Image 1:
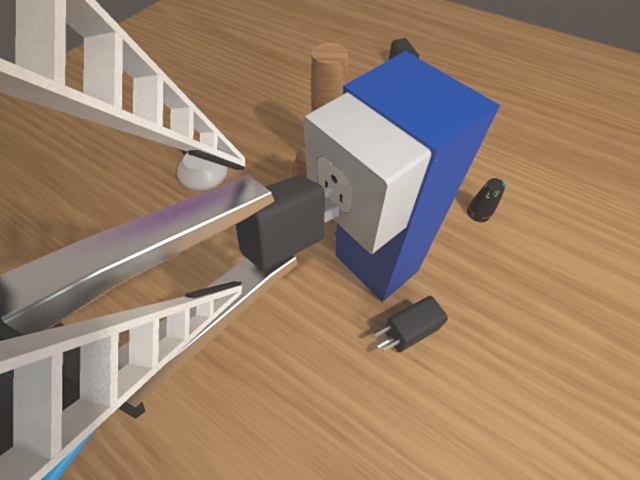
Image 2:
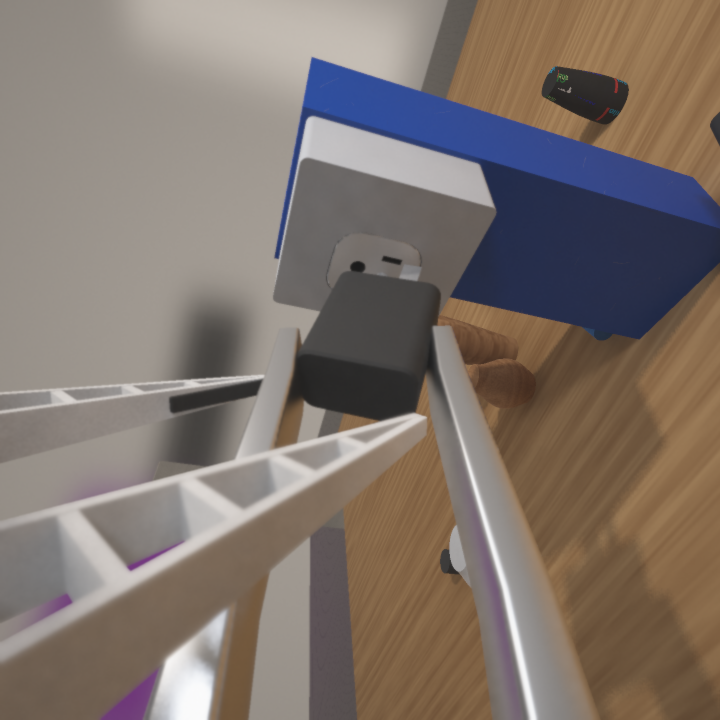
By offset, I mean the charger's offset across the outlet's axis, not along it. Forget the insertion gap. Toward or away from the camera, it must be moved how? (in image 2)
Toward the camera

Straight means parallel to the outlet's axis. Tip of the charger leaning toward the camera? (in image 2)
No

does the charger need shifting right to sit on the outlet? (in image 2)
no

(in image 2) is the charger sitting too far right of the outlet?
yes

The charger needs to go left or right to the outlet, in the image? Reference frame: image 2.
Left

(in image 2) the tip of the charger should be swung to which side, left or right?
left

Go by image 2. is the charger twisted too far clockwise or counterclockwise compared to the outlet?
counterclockwise

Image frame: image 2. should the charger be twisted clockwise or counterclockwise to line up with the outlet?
clockwise

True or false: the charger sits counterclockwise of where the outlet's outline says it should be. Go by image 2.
True.
